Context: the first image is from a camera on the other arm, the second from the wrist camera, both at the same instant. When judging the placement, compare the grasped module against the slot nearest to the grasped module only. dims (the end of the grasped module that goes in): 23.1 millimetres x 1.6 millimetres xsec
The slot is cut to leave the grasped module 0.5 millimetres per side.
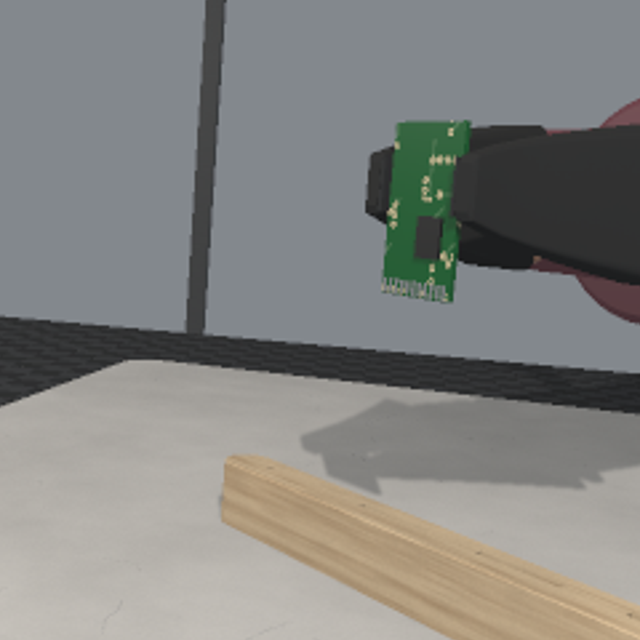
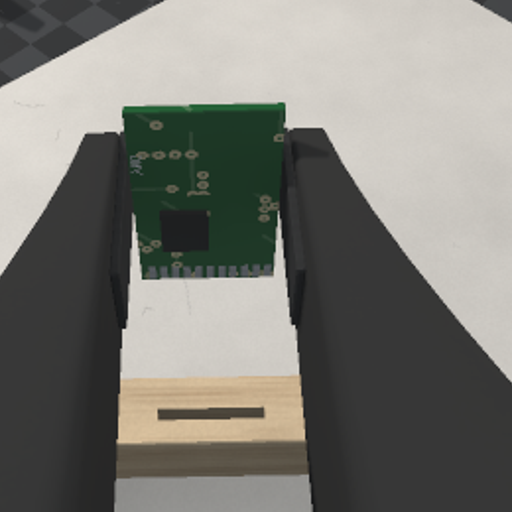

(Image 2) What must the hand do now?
It's lined up and straight, so guide it straight in.
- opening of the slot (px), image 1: (393, 517)
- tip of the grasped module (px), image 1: (415, 297)
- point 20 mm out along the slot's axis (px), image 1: (400, 441)
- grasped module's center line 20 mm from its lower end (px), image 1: (423, 216)
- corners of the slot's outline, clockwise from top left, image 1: (358, 504), (365, 503), (431, 530), (423, 531)
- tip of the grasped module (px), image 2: (207, 274)
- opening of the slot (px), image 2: (210, 413)
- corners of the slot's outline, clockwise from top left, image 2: (157, 409), (264, 407), (265, 418), (157, 420)
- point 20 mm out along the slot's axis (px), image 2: (210, 371)
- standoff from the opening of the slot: 56.8 mm
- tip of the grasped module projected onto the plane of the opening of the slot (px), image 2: (210, 415)
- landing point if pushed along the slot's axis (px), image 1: (394, 517)
